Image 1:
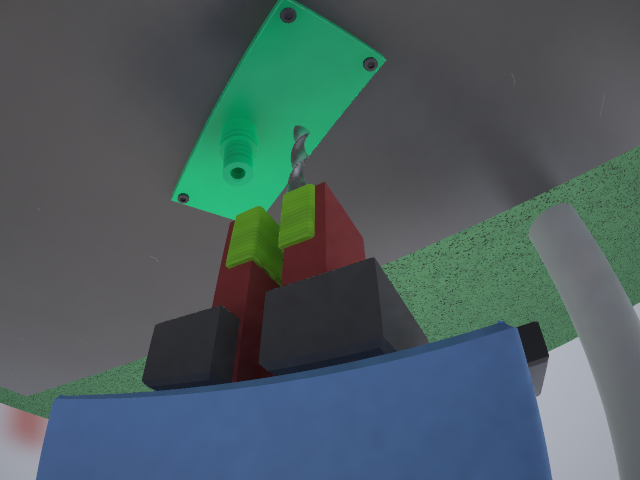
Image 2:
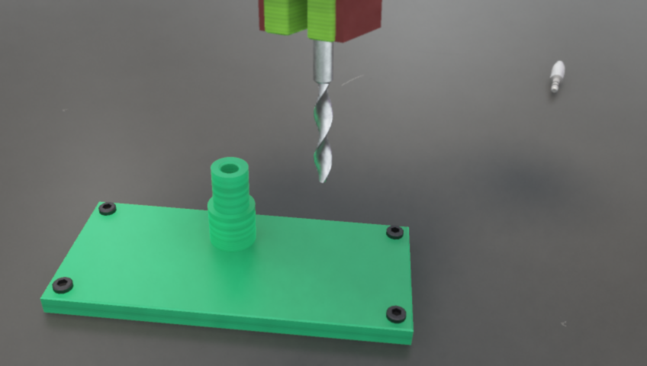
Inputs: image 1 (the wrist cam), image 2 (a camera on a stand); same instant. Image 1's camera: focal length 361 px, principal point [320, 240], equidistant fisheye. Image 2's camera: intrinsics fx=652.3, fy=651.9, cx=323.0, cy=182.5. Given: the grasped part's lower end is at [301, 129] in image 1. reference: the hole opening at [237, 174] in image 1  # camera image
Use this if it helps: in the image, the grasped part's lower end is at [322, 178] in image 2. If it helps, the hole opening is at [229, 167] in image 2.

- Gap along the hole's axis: 4.8 mm
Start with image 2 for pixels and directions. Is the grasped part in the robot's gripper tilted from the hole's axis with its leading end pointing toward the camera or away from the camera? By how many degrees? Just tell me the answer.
Toward, 9 deg
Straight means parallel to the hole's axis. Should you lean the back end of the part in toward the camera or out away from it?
toward
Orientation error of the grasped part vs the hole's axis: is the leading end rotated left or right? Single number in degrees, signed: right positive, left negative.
2
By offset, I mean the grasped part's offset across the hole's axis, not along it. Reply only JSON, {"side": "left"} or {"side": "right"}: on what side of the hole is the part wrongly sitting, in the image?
{"side": "right"}
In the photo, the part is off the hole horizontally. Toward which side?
The right side
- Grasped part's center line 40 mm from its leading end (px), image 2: [323, 56]
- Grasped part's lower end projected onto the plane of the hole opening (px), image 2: [322, 190]
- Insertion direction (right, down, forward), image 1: [-0.16, -0.77, 0.62]
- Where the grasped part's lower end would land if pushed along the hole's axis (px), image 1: [300, 122]
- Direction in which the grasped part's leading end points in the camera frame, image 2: [0.00, 0.90, 0.44]
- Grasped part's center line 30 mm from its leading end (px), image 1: [297, 182]
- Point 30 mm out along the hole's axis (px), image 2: [225, 87]
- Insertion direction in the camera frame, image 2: [-0.04, 0.82, 0.57]
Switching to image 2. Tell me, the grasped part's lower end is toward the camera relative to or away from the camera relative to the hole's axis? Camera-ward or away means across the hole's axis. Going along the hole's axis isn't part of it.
Toward
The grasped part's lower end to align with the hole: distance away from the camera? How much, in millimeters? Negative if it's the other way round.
14.0
